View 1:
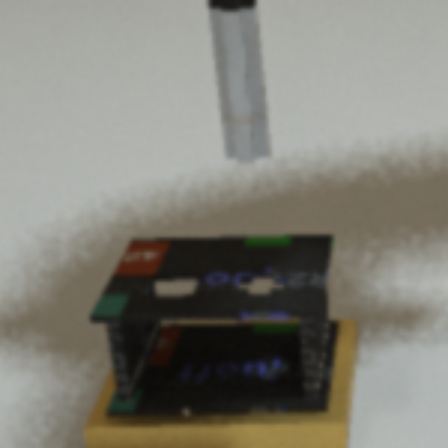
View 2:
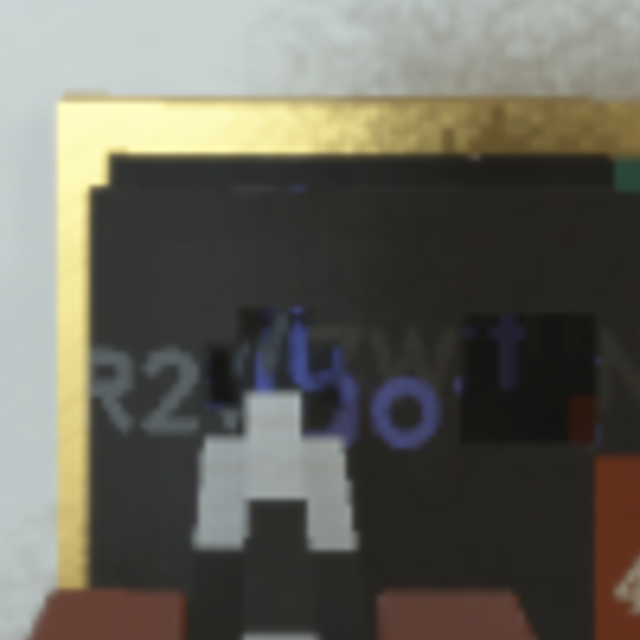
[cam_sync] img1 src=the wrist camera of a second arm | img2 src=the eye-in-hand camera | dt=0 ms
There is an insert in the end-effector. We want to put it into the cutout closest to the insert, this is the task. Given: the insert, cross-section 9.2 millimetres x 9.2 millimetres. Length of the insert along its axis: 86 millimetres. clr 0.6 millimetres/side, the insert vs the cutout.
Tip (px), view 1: [248, 155]
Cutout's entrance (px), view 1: [260, 282]
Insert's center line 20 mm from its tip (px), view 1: [238, 63]
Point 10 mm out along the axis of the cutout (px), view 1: [256, 241]
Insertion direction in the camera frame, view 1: [0.03, 0.90, 0.44]
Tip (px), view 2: [272, 462]
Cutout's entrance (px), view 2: [274, 380]
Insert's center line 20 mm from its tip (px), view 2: [274, 531]
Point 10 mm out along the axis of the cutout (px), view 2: [274, 405]
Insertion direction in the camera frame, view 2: [0.00, -0.09, 1.00]
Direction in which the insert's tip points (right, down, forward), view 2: [-0.01, -0.09, 1.00]
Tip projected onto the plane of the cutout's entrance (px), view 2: [274, 380]
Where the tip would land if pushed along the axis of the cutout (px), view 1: [260, 282]
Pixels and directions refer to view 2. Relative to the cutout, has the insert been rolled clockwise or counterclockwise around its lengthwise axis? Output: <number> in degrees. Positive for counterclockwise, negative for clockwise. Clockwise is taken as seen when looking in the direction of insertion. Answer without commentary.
0
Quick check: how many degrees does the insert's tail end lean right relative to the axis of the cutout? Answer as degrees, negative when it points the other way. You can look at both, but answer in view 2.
0
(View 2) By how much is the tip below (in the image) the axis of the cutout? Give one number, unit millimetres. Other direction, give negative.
0
